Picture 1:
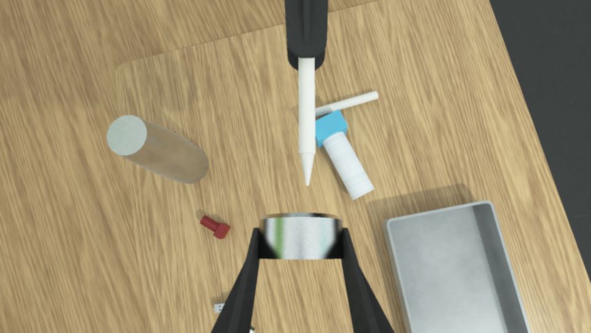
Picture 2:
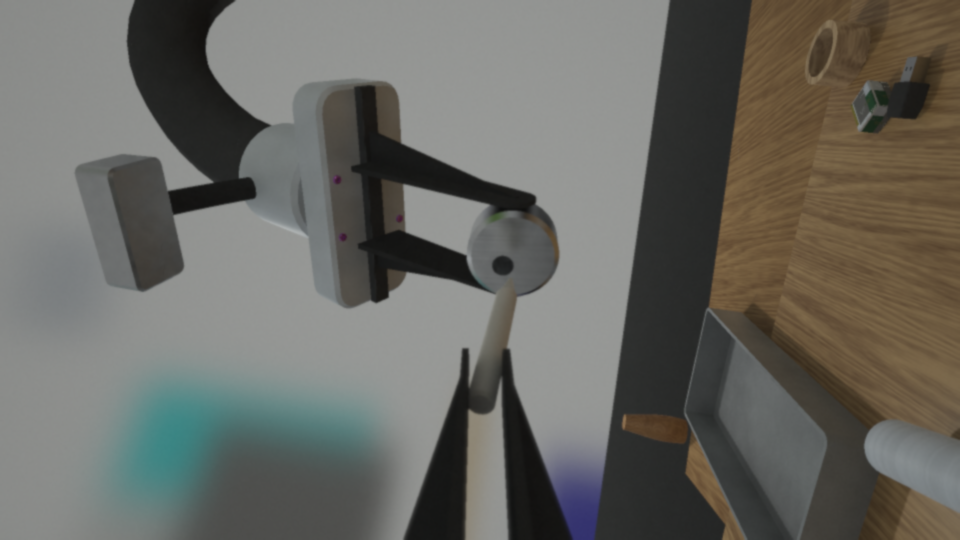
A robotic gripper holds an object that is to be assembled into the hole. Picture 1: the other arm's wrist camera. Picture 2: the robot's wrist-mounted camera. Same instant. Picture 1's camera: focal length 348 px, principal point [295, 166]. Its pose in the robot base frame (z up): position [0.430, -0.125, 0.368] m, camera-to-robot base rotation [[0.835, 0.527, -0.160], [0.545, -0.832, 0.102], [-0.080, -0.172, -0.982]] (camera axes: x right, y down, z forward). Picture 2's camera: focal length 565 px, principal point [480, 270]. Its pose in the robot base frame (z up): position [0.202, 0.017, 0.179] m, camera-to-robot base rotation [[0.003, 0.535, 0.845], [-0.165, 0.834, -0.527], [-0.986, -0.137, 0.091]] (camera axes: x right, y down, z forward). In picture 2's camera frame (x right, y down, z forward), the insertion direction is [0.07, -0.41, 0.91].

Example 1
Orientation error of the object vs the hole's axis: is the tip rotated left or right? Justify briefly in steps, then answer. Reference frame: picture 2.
Tip at [510, 279]
50 mm back along its center line: [496, 338]
If it were straight, that would be at [507, 339]
The difference has a component of 11.2 px left
At about 2.83 px/mm, that's 11.2 / 2.83 = 4.0 mm
Its back end leans asin(4.0 / 50) = 5° that way, so its tip points right
Answer: Right
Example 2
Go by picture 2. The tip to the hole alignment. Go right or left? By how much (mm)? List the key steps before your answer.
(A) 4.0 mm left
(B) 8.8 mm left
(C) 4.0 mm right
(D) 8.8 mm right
Tip at [510, 279], hole at [502, 265]
Gap along the axis ≈ 16.2 mm
Pushed straight in, it lands at [511, 264]
Its miss has a component of 8.7 px right
Scale that way ≈ 2.18 px/mm
Offset = 8.7 / 2.18 = 4.0 mm
Answer: A
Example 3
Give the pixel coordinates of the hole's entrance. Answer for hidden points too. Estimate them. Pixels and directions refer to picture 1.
[309, 215]
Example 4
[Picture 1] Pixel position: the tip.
[307, 185]
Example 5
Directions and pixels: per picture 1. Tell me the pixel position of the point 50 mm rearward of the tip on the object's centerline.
[306, 94]
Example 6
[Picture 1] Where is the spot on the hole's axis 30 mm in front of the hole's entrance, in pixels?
[309, 157]
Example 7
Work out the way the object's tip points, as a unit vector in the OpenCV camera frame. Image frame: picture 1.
[0.00, 0.99, -0.16]
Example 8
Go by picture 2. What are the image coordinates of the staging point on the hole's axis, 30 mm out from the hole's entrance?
[500, 295]
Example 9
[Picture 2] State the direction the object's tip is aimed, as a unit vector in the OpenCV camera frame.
[0.15, -0.40, 0.90]
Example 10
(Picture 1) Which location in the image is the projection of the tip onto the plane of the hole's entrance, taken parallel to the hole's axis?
[307, 216]
